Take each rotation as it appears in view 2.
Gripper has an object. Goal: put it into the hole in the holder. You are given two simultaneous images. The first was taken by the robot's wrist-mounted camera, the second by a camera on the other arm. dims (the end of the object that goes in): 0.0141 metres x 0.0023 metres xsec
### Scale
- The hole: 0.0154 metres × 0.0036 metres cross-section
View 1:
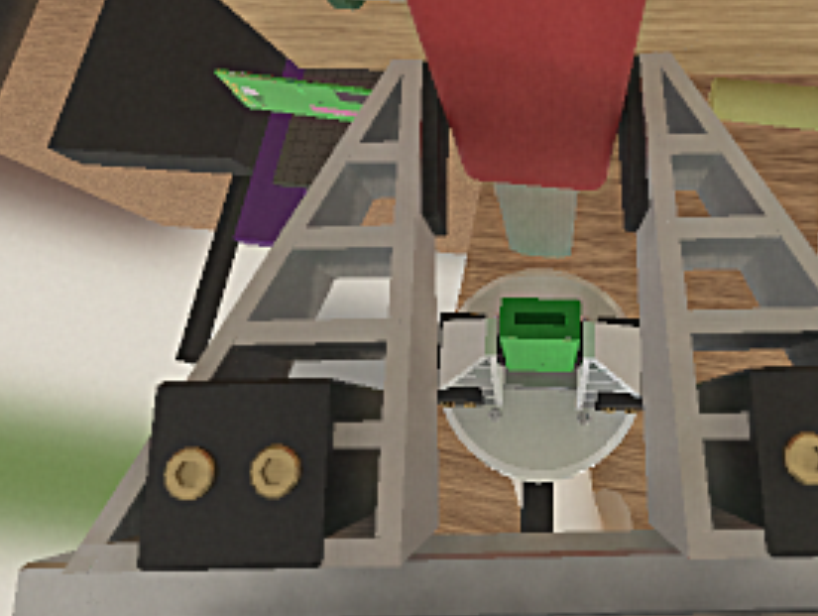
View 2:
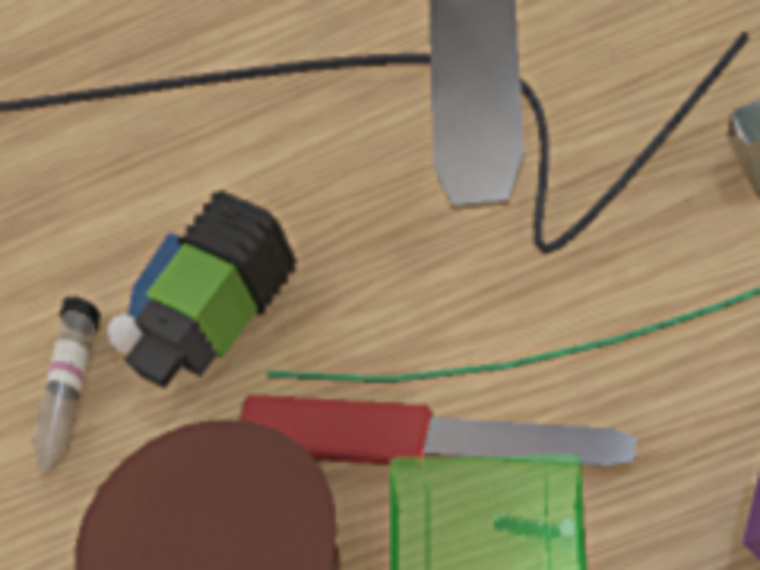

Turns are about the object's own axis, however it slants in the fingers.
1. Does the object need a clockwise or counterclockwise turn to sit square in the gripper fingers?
Clockwise
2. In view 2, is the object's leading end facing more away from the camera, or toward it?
Toward
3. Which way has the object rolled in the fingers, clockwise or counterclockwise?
Counterclockwise
